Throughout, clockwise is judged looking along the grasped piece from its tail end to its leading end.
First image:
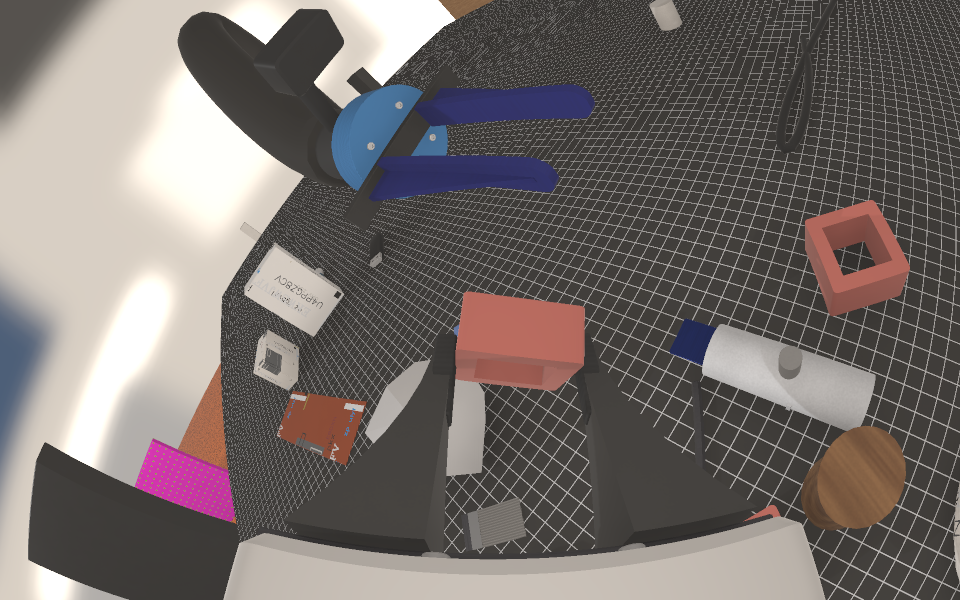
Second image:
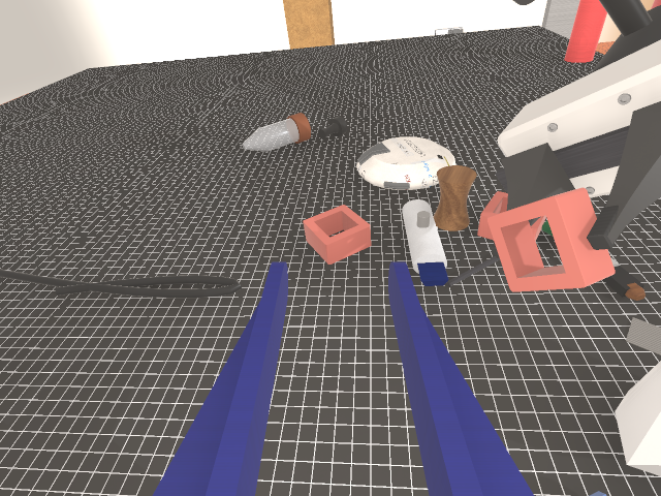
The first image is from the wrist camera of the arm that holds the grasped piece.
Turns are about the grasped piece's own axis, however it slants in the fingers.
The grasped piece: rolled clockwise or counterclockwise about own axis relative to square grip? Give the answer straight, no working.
clockwise
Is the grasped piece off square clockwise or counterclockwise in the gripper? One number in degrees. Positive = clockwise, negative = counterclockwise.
5
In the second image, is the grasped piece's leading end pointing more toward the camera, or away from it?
toward
